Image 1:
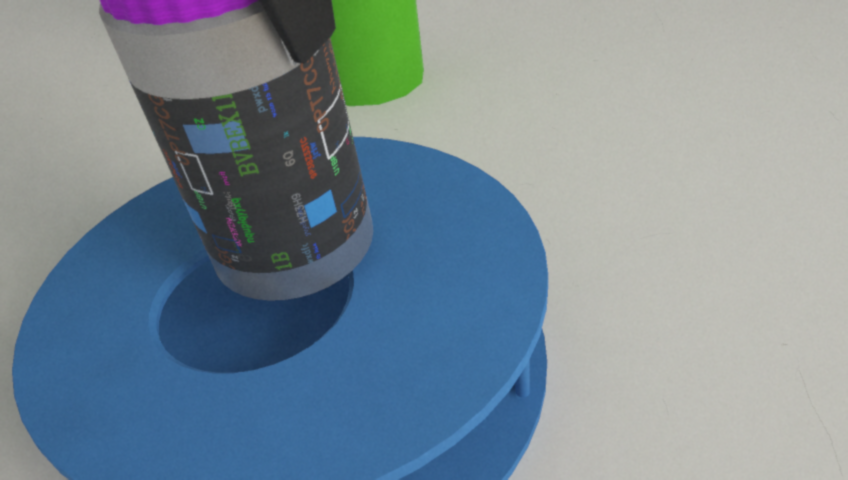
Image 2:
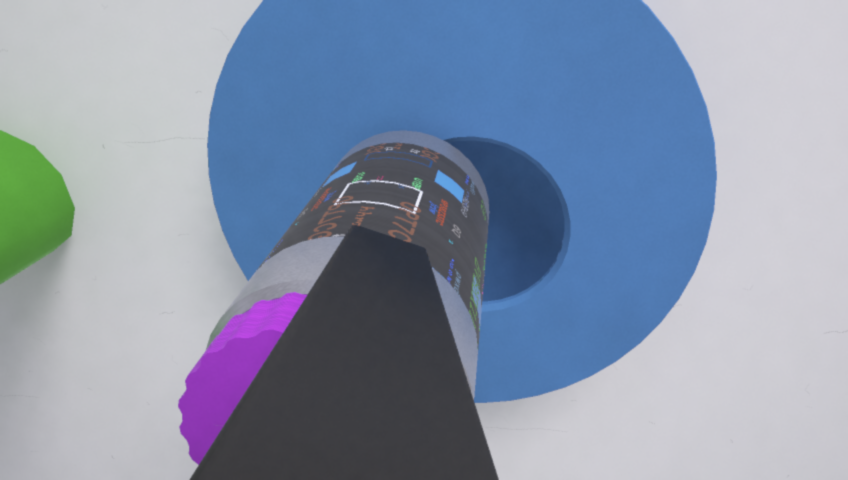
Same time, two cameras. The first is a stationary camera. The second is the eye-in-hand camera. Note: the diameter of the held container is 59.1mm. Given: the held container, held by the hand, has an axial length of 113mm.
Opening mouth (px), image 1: [252, 293]
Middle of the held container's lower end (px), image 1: [294, 244]
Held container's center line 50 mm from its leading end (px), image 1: [256, 131]
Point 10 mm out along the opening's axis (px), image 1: [245, 272]
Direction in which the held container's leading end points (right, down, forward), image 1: [0.12, 0.73, 0.68]
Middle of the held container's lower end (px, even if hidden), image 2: [408, 207]
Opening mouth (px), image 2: [471, 230]
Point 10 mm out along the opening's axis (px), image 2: [468, 242]
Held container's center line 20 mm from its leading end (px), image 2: [399, 232]
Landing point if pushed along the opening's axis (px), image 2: [410, 203]
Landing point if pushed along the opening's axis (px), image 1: [296, 251]
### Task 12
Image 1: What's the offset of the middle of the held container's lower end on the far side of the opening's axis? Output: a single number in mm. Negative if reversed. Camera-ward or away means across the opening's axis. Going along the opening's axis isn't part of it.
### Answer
+15.5
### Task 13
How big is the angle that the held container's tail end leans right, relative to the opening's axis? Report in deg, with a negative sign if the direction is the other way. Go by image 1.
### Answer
-3
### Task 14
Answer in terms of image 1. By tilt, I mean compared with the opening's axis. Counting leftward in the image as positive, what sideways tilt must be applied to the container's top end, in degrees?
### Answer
-3°
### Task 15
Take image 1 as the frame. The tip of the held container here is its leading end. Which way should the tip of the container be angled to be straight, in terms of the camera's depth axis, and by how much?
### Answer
Toward the camera, 3°
